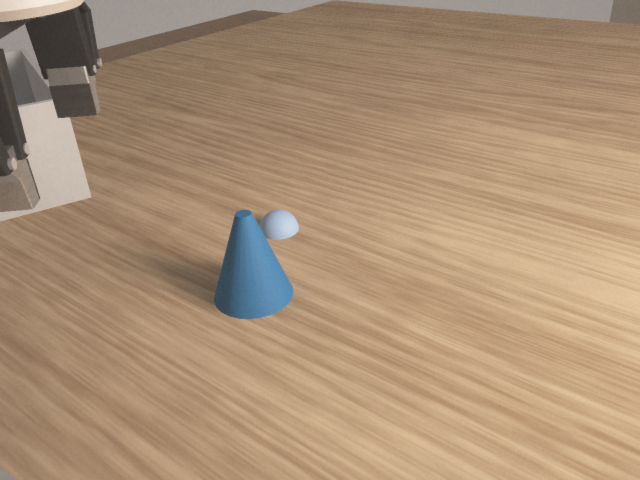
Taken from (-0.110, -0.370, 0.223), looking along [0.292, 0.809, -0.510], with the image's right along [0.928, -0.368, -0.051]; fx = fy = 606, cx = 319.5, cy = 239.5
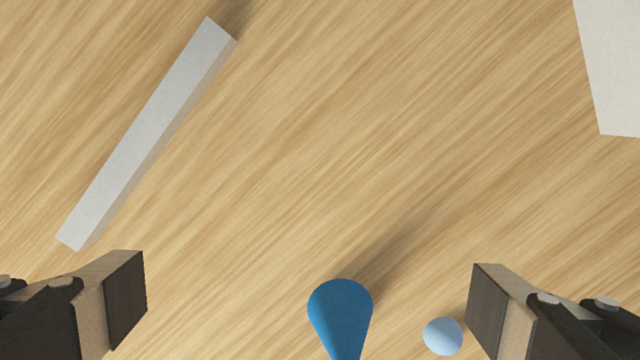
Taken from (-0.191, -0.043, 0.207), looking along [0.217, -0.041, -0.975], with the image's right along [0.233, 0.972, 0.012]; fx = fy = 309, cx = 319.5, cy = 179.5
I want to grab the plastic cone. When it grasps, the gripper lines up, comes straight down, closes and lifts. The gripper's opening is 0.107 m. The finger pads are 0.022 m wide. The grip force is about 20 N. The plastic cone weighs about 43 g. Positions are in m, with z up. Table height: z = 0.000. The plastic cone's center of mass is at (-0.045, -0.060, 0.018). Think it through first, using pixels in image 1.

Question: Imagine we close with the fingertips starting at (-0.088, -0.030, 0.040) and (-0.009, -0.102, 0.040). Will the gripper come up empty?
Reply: Open fingertips: (165, 233) and (327, 259)
Their height above the table: 0.040 m
Way in: clear.
The fingers overlap it by 0.018 m from their tips.
Width at the pads: 0.021 m
Once gripped, the pads press on it about 20° from head-on.
Weight: about 43 g
Center of mass: (250, 271), 0.003 m horizontally from the middle of where it's gripped
The pads can hold that.
Answer: No
